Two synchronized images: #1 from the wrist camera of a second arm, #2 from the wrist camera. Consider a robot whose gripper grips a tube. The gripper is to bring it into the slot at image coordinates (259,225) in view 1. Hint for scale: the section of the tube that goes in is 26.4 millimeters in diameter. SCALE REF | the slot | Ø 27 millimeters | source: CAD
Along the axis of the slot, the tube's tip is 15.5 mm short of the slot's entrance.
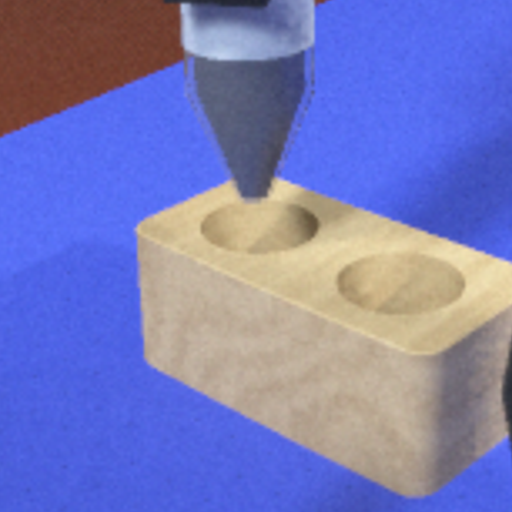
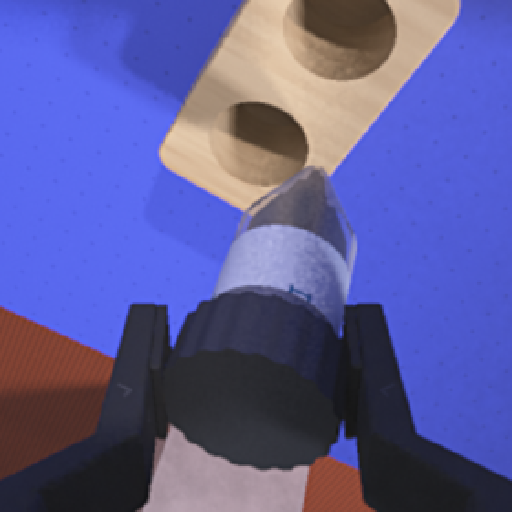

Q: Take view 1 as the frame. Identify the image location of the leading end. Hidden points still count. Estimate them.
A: (254, 197)
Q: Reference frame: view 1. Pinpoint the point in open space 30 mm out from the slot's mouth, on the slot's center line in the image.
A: (257, 102)
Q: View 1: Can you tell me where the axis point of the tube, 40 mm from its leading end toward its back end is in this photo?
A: (247, 14)
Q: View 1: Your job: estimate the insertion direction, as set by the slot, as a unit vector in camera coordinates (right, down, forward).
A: [0.03, 0.95, 0.31]
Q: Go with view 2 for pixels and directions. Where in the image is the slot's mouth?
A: (258, 145)
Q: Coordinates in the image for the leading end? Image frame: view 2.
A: (315, 176)
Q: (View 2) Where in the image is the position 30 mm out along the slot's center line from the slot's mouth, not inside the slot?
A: (233, 215)
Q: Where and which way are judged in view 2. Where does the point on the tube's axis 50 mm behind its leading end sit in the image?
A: (271, 328)
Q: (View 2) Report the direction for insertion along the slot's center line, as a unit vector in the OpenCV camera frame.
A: [0.20, -0.55, 0.81]
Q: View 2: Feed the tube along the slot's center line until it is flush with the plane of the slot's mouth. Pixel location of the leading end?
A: (323, 141)
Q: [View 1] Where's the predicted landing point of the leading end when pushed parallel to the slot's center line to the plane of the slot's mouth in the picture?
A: (255, 262)
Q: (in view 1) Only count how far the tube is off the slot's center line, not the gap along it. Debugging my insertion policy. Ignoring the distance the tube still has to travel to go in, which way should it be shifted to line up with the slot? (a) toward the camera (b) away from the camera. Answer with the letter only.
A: b
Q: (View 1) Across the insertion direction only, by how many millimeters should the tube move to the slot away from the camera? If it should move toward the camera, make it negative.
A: +17.5 mm
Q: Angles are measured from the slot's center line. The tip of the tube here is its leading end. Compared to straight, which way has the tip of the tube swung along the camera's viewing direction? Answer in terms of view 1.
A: Toward the camera
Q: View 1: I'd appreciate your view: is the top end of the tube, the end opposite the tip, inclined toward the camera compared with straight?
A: No
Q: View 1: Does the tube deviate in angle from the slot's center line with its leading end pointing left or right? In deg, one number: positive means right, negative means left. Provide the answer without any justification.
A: 1
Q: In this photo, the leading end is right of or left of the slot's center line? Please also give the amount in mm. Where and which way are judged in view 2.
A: right, 16.0 mm
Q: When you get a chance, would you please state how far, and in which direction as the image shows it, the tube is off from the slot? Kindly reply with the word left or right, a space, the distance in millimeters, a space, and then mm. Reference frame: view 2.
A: right 16.0 mm
